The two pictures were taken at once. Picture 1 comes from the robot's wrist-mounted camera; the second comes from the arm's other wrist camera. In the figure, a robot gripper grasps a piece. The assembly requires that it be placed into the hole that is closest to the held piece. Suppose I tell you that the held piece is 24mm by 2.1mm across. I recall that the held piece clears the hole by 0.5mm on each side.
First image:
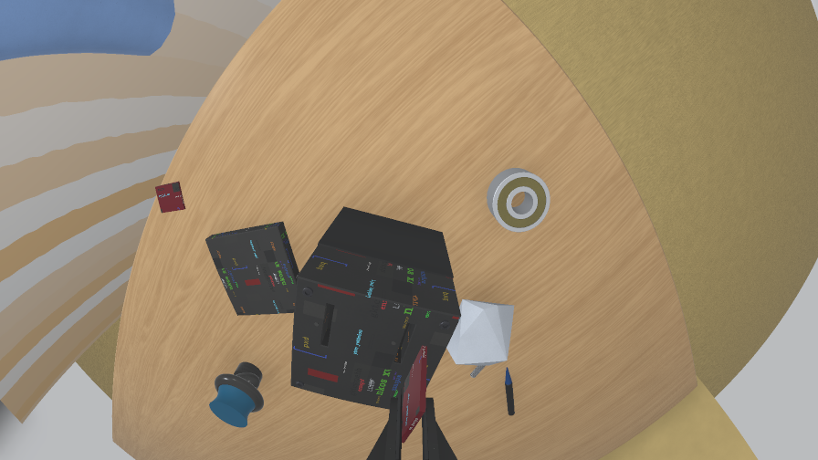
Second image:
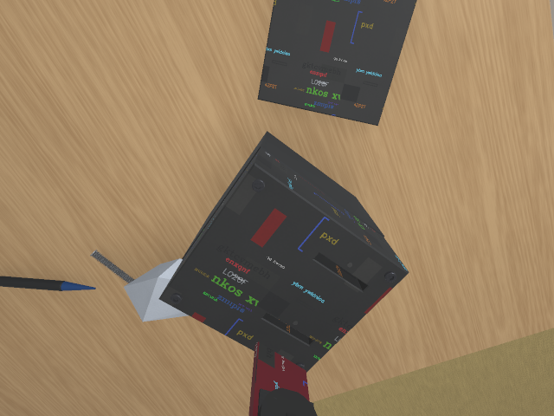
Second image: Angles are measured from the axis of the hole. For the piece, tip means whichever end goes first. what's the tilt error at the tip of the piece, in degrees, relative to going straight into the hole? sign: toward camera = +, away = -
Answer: -3°

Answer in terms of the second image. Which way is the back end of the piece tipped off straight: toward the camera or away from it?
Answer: The back end is tipped toward the camera.

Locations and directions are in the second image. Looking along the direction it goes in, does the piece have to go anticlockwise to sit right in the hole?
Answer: Yes

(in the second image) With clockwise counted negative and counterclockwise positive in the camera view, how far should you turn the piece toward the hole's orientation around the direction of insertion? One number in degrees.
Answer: +2°

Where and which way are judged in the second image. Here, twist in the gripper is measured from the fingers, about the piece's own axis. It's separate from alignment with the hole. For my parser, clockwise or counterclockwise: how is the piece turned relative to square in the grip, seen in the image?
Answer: clockwise

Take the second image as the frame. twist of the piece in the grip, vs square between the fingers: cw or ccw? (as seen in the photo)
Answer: cw

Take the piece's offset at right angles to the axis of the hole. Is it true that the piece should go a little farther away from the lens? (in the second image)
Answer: No
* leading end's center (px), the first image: (415, 364)
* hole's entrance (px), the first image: (404, 345)
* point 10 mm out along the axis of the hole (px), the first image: (403, 360)
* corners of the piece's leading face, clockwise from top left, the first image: (422, 344), (427, 346), (409, 382), (404, 381)
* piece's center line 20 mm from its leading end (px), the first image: (412, 402)
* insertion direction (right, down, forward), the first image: [0.00, -0.36, 0.93]
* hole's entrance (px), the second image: (288, 329)
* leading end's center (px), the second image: (280, 357)
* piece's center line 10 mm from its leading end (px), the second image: (281, 379)
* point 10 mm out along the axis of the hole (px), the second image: (289, 348)
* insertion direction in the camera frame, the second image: [0.00, -0.36, 0.93]
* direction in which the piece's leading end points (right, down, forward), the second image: [-0.02, -0.31, 0.95]
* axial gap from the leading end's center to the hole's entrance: 10.8 mm
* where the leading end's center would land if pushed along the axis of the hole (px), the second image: (281, 337)
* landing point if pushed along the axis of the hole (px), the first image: (415, 347)
